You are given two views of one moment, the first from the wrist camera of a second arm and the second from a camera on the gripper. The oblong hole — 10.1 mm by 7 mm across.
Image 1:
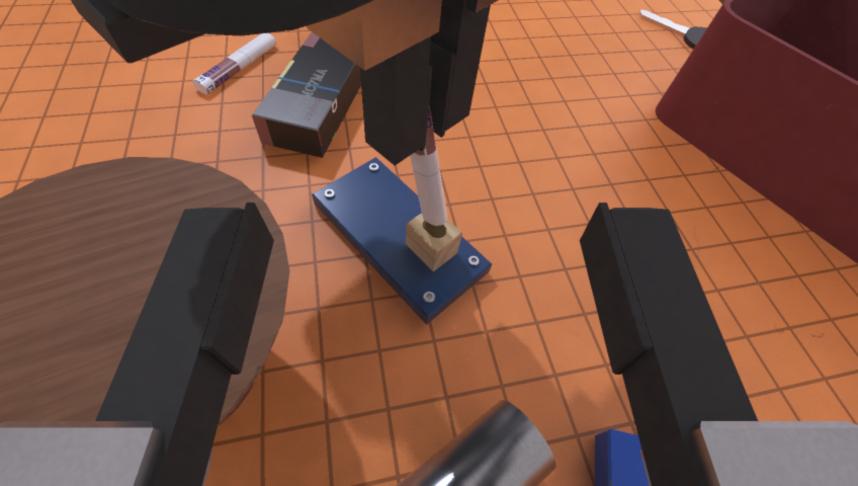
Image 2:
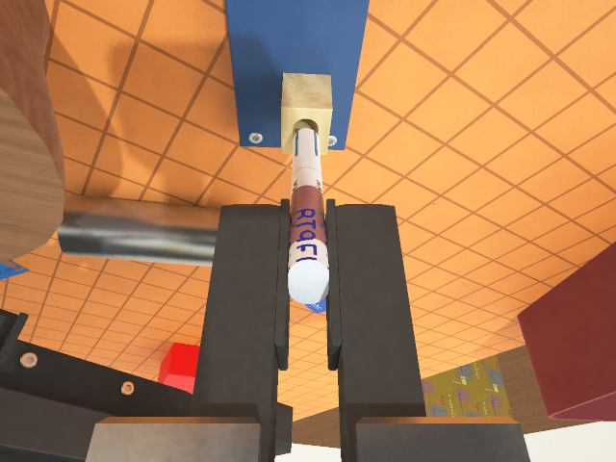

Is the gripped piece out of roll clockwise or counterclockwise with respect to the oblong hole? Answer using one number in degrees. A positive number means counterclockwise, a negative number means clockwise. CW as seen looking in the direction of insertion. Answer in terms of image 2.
3
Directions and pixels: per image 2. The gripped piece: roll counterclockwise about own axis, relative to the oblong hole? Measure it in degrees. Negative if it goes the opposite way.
3
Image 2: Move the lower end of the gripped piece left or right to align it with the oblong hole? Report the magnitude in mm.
0 mm
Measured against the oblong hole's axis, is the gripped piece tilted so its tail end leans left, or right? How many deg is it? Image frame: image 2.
1 deg right
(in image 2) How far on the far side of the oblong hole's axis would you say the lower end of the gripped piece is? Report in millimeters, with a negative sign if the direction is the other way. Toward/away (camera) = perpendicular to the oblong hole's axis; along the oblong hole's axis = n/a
-1
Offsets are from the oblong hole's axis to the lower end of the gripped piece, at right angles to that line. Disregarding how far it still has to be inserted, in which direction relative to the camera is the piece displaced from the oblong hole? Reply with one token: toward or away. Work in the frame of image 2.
toward
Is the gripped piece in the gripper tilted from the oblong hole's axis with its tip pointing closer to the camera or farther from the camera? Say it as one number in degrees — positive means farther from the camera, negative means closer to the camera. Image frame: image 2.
19
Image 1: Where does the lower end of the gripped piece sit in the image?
[435, 217]
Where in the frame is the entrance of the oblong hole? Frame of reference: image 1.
[434, 227]
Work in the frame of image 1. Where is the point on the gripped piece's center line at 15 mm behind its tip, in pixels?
[428, 184]
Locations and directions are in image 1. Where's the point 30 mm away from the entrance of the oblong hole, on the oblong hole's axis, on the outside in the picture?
[442, 173]
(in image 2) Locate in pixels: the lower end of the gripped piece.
[306, 145]
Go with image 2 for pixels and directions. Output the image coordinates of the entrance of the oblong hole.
[305, 133]
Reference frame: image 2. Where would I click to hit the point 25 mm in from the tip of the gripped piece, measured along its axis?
[307, 194]
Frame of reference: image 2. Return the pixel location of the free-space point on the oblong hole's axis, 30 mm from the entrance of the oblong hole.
[305, 221]
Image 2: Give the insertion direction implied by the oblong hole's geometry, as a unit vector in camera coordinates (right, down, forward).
[0.00, -0.82, 0.58]
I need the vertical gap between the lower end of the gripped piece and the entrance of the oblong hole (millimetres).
6
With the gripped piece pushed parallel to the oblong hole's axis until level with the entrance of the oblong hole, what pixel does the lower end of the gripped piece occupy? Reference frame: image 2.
[306, 131]
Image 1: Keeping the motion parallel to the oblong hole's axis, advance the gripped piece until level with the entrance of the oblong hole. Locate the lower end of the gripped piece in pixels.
[433, 226]
